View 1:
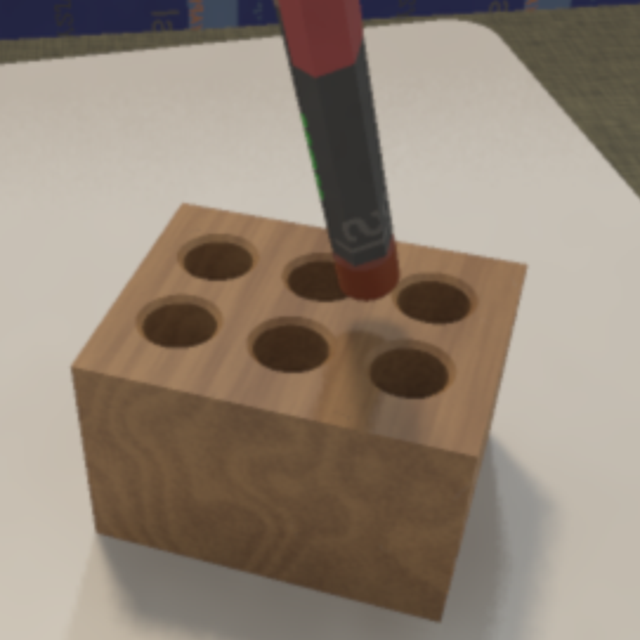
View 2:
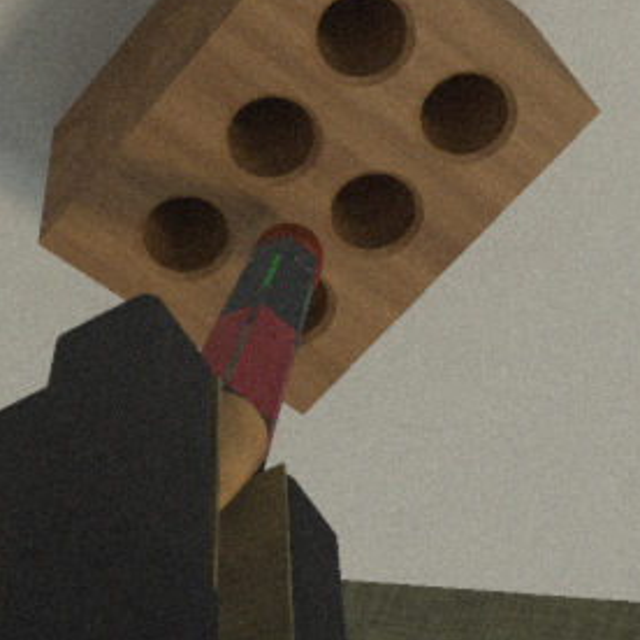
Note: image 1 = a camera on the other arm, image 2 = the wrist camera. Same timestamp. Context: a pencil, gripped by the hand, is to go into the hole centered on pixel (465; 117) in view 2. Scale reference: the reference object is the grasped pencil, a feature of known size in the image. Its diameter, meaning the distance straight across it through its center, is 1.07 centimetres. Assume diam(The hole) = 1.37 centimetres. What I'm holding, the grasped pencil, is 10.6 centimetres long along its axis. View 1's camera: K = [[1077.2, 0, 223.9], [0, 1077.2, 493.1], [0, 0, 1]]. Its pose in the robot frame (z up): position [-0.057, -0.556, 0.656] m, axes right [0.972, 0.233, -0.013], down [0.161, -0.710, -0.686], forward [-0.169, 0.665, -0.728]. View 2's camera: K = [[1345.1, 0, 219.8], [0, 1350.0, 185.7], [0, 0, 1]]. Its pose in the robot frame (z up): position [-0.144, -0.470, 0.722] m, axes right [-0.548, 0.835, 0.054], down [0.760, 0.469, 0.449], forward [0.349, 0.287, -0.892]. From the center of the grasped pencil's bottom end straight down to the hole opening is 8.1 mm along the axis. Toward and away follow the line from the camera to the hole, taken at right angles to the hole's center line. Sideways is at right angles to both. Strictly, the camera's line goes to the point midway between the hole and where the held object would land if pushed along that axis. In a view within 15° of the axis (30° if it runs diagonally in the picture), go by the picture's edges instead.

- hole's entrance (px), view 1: (218, 256)
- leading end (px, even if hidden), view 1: (370, 280)
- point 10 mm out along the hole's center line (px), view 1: (217, 211)
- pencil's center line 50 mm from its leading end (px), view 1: (326, 53)
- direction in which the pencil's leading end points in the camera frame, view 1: [0.23, 0.44, 0.87]
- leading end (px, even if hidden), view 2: (289, 255)
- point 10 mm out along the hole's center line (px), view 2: (480, 145)
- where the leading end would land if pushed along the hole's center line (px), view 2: (284, 230)
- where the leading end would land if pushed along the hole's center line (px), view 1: (366, 317)
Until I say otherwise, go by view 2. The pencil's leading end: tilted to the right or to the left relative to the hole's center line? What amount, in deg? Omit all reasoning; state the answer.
right, 4°
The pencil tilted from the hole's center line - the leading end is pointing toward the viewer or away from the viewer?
away
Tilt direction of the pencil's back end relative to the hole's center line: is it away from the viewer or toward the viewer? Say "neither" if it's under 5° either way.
toward
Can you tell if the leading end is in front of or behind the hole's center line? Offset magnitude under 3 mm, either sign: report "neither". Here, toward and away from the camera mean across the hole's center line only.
behind
